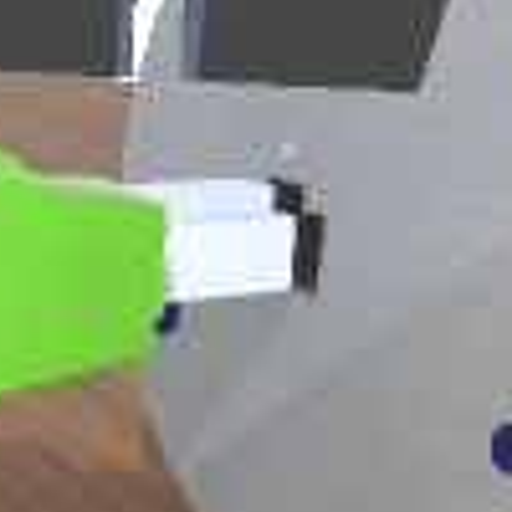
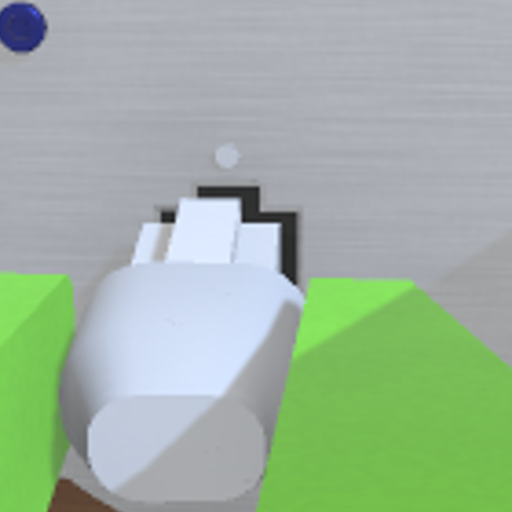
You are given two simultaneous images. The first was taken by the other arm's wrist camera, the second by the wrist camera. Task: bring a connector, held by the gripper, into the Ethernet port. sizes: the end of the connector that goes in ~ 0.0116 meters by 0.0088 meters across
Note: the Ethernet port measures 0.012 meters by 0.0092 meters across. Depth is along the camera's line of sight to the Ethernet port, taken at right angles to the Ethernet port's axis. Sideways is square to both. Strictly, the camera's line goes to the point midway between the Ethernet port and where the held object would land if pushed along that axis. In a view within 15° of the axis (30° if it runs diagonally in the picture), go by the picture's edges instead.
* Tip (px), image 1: (255, 241)
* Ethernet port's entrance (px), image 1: (280, 243)
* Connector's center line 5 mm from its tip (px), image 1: (210, 245)
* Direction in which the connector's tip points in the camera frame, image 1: [0.82, 0.05, 0.57]
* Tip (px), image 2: (213, 256)
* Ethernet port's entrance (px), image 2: (229, 248)
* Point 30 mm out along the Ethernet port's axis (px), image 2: (185, 386)
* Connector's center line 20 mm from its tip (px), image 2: (193, 360)
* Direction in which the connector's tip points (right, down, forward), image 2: [-0.04, -0.46, 0.89]
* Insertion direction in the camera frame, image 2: [0.00, -0.39, 0.92]
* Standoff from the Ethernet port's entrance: 2.0 mm
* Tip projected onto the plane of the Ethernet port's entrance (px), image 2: (215, 249)
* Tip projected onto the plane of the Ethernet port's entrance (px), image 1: (272, 241)

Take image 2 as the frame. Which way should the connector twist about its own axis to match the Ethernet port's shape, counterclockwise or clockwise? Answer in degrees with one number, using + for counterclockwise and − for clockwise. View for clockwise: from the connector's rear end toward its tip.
0

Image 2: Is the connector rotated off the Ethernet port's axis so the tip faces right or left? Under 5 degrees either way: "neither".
neither

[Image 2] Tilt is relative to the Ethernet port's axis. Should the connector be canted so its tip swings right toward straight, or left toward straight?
Right

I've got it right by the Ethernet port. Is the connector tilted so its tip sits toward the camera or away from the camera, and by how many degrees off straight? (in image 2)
Tip toward the camera, 3°

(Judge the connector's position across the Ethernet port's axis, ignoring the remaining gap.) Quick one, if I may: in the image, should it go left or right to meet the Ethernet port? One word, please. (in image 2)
right

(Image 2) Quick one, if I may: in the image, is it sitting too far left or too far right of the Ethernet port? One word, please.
left

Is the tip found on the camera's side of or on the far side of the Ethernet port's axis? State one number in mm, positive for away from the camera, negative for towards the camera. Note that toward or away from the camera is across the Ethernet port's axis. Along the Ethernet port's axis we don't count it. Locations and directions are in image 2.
0.4
